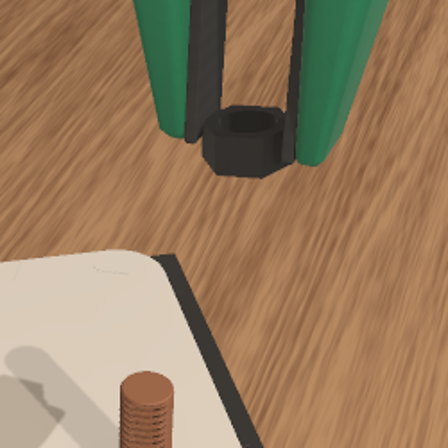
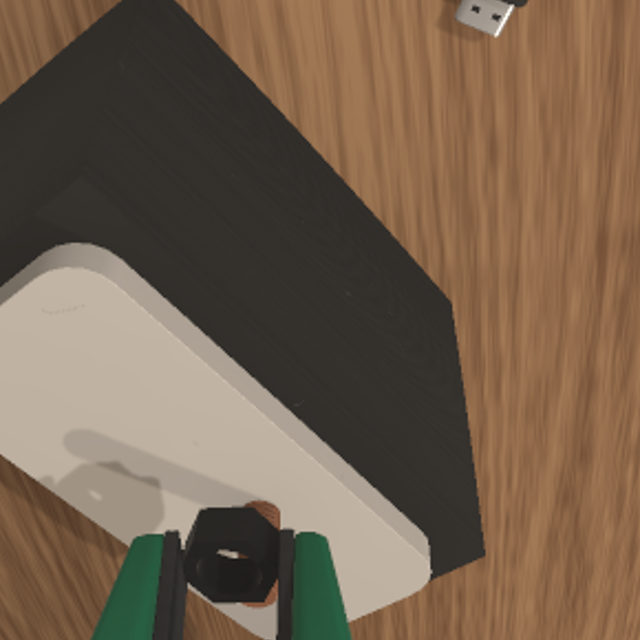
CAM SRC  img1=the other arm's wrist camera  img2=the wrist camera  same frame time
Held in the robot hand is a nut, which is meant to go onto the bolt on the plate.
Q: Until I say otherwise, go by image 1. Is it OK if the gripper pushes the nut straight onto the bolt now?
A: Not yet. Tilt the nut's tail end 4 degrees to the right and 5 degrees toward the viewer, pivoting on its leading end. Move the nut 10 mm to the left and 27 mm toward the viewer. Then guide it straight on.
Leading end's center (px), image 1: [247, 161]
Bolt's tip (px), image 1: [147, 386]
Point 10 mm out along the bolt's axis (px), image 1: [149, 313]
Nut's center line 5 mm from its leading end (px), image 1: [247, 122]
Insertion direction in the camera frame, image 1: [0.04, 0.82, 0.58]
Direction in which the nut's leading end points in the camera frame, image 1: [0.09, 0.87, 0.49]
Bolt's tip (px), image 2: [256, 596]
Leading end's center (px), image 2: [236, 537]
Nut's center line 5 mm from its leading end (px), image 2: [229, 572]
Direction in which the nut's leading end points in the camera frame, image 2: [0.10, -0.71, 0.70]
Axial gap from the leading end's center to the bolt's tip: 13 mm
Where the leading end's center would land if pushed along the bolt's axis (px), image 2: [242, 447]
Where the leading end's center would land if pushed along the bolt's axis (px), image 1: [240, 254]
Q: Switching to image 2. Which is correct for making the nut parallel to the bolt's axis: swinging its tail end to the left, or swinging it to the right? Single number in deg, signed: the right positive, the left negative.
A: 6
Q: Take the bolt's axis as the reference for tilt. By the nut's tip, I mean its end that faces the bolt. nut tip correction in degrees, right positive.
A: -6
